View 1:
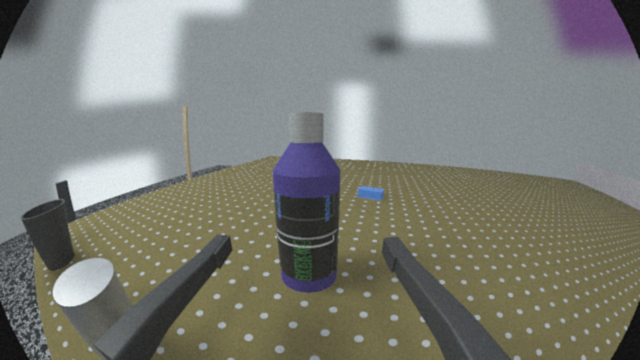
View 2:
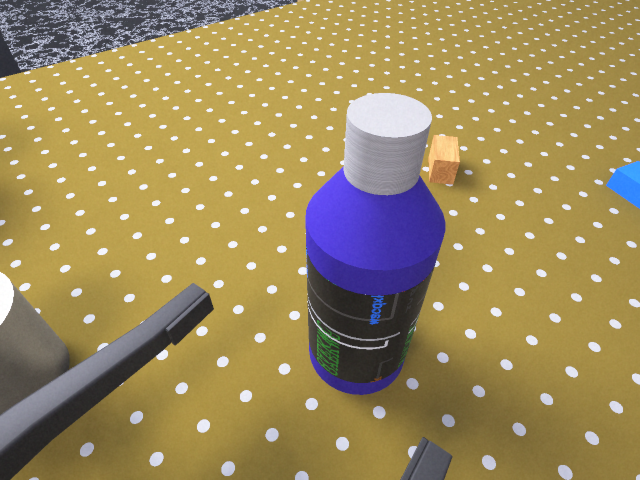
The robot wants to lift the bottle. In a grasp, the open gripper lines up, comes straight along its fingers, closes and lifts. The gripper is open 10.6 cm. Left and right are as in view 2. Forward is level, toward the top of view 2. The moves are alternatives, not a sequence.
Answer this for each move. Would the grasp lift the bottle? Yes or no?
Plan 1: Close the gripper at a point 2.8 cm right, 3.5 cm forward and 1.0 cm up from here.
Yes
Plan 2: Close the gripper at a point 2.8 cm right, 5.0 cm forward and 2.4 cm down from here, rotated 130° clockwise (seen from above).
Yes
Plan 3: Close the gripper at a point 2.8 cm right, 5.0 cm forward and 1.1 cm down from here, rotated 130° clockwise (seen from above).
Yes
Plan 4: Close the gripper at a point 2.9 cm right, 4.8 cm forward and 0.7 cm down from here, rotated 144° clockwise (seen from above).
Yes
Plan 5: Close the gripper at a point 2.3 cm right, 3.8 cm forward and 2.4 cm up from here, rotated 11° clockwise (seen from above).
Yes
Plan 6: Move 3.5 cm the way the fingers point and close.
No
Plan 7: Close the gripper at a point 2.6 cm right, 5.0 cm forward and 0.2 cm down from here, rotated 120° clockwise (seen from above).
Yes
